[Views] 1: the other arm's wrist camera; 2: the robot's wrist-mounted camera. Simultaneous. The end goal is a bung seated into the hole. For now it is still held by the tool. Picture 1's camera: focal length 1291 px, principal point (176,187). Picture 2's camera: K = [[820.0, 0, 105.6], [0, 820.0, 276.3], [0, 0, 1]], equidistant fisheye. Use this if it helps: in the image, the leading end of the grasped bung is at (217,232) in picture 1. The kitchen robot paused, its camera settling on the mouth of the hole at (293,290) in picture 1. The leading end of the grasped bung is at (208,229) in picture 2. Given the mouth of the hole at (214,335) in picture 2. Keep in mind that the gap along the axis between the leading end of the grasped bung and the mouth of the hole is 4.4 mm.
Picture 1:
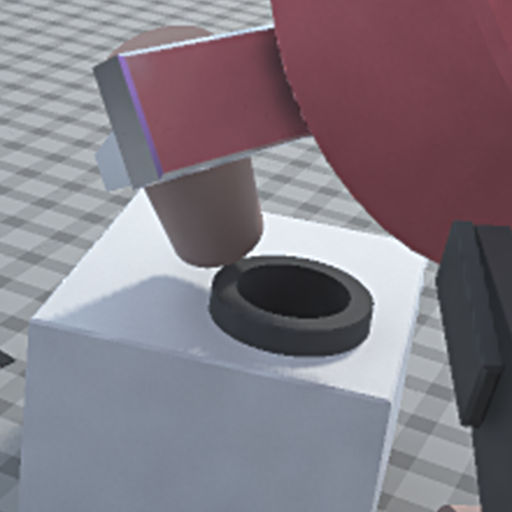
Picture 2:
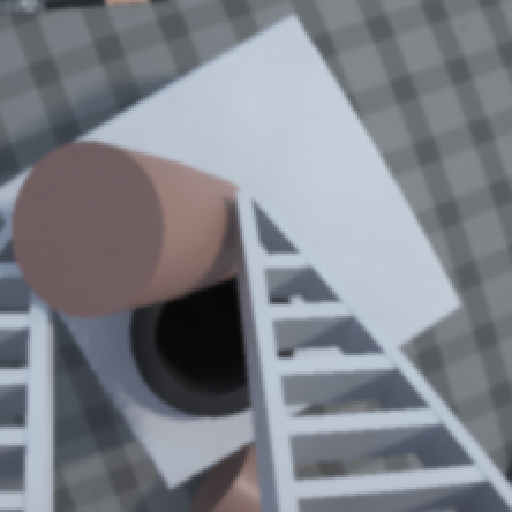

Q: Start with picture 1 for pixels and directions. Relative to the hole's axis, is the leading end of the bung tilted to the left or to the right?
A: Right
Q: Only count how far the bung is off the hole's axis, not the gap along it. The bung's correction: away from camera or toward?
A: Toward the camera.
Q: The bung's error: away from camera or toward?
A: Away from the camera.
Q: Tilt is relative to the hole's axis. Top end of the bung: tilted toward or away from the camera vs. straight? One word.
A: toward
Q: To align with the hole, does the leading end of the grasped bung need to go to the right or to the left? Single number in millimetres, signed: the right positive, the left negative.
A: 15.3
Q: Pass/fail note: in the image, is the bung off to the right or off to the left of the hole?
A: Off to the left
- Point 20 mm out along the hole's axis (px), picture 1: (307,190)
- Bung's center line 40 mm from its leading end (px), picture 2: (88,229)
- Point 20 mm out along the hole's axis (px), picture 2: (230,351)
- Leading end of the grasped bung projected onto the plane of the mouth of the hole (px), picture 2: (205,229)
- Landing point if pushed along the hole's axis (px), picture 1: (215,253)
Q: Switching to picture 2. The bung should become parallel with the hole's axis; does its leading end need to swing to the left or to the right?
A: Left
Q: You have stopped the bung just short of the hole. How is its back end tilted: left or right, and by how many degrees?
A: Left, 28.5°
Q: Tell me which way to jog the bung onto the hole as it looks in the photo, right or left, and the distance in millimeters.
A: Right, 1.8 millimeters
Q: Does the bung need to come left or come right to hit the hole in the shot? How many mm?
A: Right, 1.8 mm
